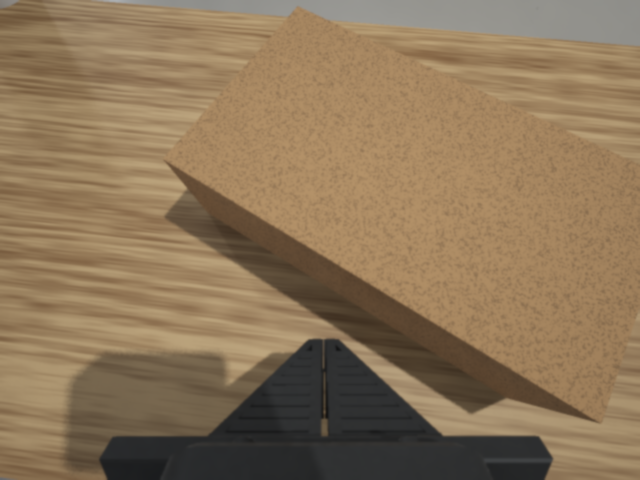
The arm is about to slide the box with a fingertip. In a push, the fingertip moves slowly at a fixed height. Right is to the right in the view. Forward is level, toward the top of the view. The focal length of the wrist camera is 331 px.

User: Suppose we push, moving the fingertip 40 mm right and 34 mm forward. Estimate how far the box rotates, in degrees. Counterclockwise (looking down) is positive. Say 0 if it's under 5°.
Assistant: 13
